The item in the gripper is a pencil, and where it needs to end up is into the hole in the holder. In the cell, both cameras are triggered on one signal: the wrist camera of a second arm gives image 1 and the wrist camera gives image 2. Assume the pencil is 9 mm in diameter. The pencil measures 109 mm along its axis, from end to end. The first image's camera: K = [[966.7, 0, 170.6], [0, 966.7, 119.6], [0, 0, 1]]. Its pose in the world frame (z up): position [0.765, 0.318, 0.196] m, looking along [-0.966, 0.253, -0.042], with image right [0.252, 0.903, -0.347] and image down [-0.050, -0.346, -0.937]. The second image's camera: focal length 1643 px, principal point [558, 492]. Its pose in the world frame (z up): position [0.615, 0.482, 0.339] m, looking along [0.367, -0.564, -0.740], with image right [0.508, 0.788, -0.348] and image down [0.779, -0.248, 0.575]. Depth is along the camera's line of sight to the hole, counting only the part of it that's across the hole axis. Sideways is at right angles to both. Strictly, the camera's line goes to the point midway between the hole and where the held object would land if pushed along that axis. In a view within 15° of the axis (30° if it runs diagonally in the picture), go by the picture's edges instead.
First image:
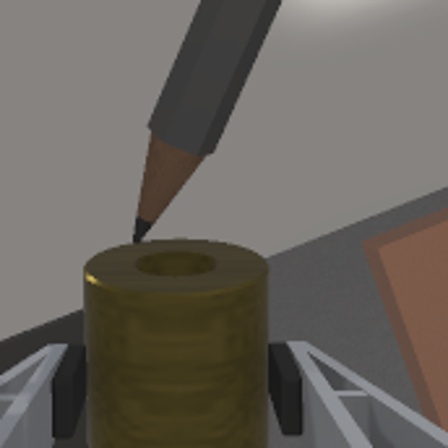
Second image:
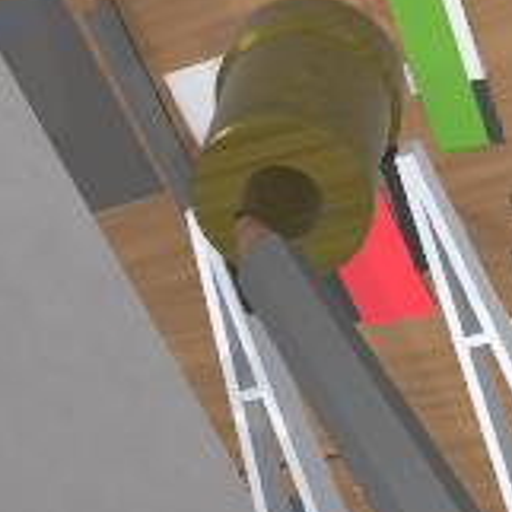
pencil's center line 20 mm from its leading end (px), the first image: [196, 102]

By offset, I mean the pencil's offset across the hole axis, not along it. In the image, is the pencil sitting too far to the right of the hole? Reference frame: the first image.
No

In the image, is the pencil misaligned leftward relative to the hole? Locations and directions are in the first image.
Yes
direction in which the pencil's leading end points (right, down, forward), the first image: [-0.39, 0.89, 0.24]
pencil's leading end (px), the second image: [237, 213]

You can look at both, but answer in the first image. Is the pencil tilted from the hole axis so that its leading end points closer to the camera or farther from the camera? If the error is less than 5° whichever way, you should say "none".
farther
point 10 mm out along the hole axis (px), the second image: [271, 241]

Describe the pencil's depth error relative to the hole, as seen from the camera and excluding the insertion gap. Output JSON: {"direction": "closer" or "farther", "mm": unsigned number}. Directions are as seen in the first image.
{"direction": "farther", "mm": 1}

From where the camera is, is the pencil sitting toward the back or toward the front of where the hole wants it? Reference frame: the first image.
back
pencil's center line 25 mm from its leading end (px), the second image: [295, 305]
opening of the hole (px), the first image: [176, 263]
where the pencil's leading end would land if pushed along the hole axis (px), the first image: [136, 260]
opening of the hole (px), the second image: [281, 203]
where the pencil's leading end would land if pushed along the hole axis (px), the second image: [240, 204]
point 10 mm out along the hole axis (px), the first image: [175, 186]
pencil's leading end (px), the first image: [135, 241]

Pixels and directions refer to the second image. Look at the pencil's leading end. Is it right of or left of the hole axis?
left

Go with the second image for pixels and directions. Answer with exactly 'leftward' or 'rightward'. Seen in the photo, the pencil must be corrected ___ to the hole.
rightward
